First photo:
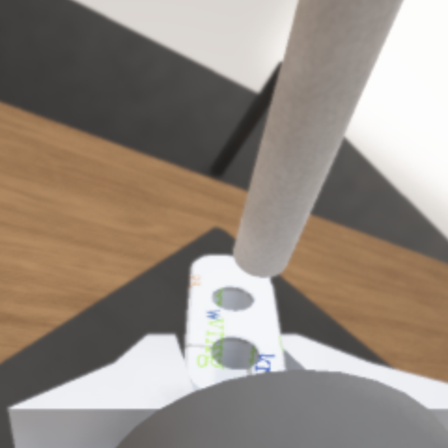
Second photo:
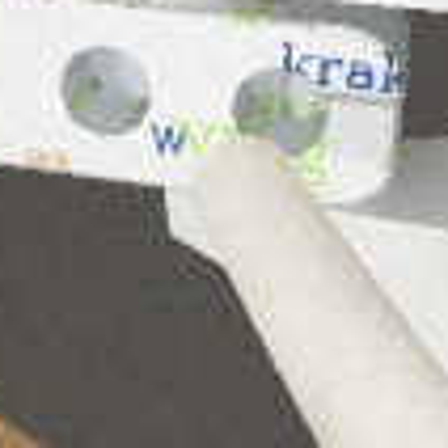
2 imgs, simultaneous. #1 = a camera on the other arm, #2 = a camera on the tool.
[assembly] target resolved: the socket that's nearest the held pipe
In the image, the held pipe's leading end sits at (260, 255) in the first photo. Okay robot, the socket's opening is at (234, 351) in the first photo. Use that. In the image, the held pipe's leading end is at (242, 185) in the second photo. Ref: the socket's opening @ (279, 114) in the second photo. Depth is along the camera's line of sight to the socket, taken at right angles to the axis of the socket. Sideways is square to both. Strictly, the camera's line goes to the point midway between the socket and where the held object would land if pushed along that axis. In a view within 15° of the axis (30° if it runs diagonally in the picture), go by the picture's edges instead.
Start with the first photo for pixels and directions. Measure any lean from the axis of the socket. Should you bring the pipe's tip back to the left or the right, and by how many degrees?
The right, 5°

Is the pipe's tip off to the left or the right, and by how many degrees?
The left, 5°

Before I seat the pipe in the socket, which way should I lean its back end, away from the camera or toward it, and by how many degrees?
Away from the camera, by 21 degrees.
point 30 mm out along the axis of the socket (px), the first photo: (255, 225)
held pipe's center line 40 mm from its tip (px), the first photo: (340, 26)
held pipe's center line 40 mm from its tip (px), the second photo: (378, 403)
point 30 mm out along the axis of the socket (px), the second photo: (234, 231)
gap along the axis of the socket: 23.8 mm
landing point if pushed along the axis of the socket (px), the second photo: (277, 99)
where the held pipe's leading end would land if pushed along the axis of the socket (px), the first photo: (243, 351)
